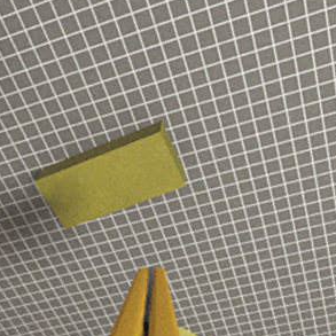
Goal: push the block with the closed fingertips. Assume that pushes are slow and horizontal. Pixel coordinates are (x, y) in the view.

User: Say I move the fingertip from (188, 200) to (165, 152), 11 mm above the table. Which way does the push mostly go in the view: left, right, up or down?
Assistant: up

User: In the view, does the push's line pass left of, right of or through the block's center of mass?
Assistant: Right of it

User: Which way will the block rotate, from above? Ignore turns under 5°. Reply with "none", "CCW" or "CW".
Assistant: CCW
